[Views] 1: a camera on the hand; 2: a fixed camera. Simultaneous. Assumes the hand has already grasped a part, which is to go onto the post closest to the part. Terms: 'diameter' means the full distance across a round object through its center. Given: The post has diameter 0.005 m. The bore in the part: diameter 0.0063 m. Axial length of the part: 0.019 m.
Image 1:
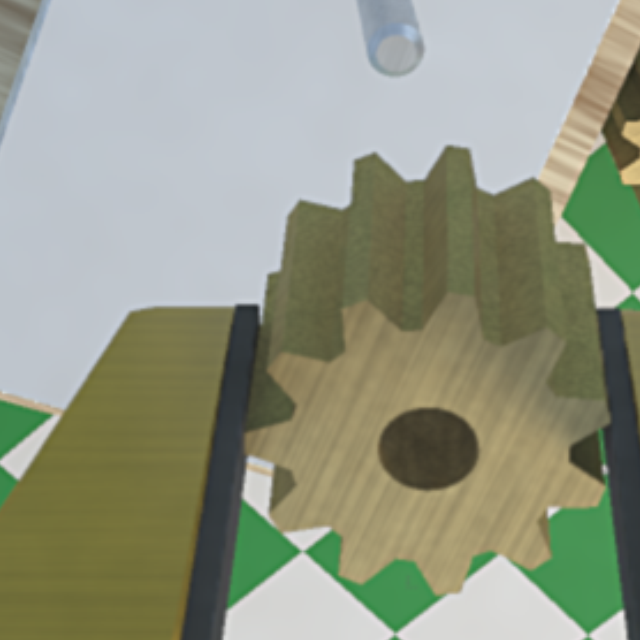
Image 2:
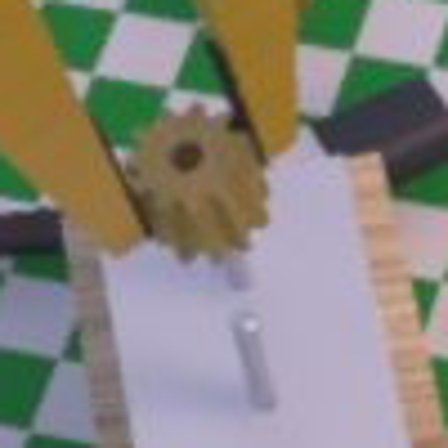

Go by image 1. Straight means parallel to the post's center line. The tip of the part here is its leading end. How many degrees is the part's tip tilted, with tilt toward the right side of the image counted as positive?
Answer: 6°

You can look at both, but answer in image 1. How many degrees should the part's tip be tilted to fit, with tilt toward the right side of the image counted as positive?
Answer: -6°

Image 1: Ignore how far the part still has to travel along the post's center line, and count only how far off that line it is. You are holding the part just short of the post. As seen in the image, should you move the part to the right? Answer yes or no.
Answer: Yes

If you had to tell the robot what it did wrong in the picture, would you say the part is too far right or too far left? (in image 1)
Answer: I'd say it's too far left.

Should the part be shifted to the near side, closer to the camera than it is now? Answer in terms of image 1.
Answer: Yes

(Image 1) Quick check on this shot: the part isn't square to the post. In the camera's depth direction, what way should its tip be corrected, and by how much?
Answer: Away from the camera, 2°

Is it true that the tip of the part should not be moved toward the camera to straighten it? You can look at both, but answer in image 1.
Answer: Yes
